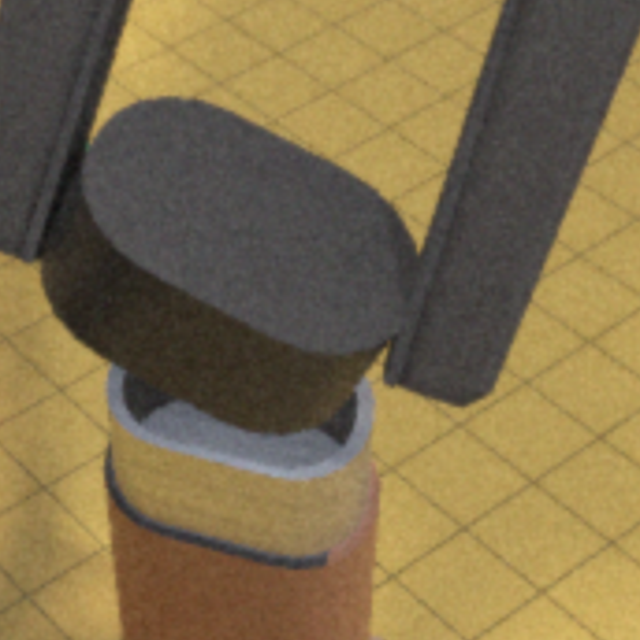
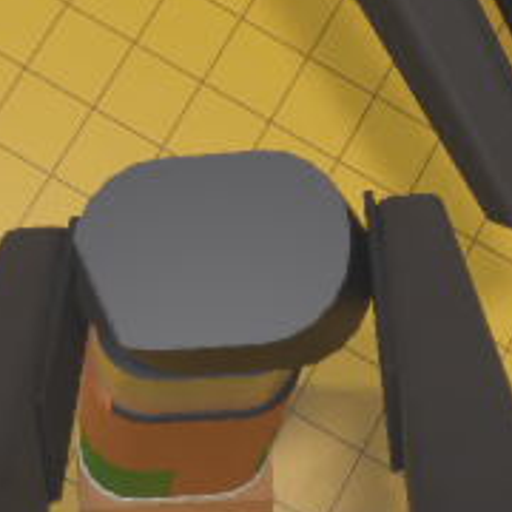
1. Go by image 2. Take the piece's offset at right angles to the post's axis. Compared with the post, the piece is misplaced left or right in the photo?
Right

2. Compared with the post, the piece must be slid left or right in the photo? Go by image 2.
Left

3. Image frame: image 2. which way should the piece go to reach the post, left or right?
left

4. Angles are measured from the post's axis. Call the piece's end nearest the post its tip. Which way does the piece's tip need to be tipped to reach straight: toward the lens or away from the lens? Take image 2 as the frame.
Toward the lens, by 10°.

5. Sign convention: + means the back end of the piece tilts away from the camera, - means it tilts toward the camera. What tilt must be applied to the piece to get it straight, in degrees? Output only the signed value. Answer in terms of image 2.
+10

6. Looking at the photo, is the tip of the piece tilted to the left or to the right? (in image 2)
To the right.

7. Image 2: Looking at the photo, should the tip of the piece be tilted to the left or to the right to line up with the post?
To the left.

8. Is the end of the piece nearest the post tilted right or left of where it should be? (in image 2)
right

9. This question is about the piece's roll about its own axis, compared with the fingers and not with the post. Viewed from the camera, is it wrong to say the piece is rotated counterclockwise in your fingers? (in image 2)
Yes

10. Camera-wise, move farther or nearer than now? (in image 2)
Nearer

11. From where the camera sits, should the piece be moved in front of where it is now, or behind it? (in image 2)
in front

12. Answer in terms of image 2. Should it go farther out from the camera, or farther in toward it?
Farther in toward the camera, 1 mm.

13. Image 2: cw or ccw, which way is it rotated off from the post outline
cw
